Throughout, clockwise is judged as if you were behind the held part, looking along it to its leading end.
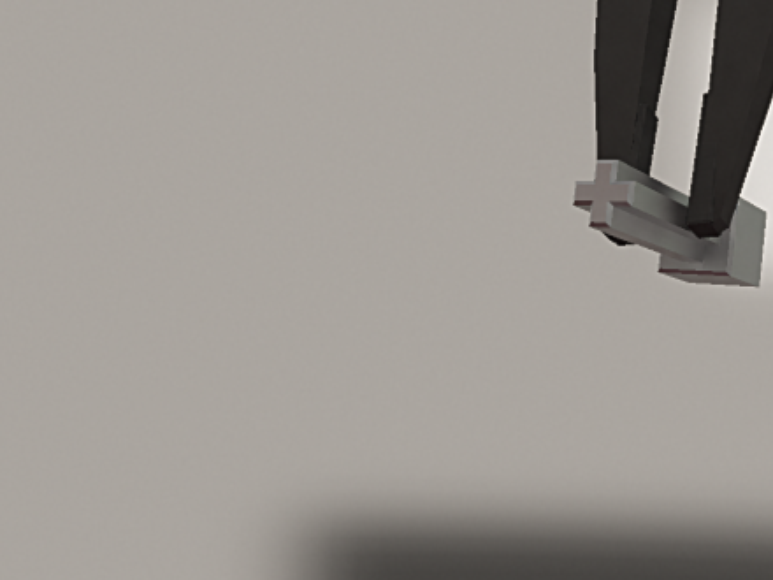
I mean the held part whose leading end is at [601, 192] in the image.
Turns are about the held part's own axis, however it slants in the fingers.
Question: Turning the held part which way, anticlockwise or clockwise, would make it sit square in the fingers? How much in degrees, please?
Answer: clockwise, 7°
